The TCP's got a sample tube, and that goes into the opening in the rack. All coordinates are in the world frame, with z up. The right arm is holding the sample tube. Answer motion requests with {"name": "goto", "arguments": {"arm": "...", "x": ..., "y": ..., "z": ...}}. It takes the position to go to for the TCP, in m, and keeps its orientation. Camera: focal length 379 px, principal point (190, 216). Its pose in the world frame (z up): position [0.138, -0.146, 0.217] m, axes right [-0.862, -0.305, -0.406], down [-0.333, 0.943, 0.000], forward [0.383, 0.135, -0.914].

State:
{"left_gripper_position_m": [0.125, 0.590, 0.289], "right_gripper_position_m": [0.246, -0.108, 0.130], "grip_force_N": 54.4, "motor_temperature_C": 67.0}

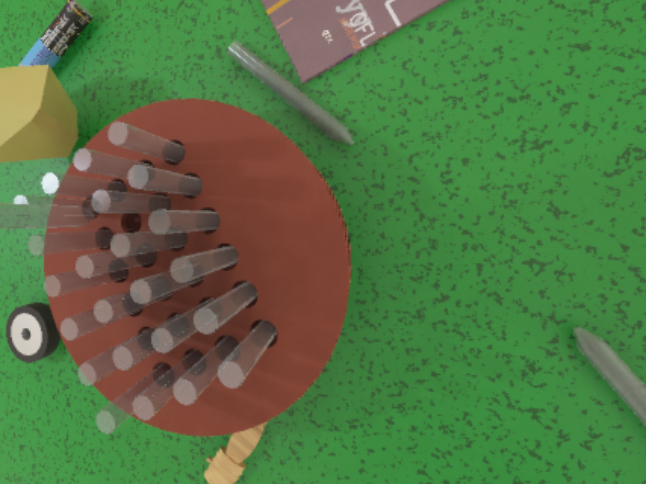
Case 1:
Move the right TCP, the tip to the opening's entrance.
{"name": "goto", "arguments": {"arm": "right", "x": 0.241, "y": -0.106, "z": 0.103}}

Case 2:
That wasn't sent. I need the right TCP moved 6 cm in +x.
{"name": "goto", "arguments": {"arm": "right", "x": 0.306, "y": -0.108, "z": 0.130}}

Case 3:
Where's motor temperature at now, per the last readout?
67.0 C
